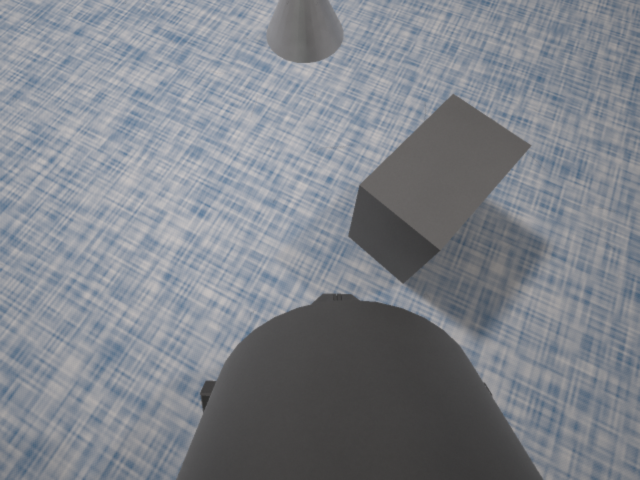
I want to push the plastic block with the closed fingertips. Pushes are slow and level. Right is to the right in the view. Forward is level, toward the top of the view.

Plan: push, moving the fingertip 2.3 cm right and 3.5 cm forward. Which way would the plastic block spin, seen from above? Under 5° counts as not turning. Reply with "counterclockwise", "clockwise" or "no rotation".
clockwise

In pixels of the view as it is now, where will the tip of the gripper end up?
(379, 233)

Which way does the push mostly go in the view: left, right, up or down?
up

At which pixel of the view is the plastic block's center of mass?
(425, 197)

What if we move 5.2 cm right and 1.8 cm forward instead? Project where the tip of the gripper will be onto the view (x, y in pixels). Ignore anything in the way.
(438, 263)

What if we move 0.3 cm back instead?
(336, 306)

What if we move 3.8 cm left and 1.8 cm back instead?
(257, 337)
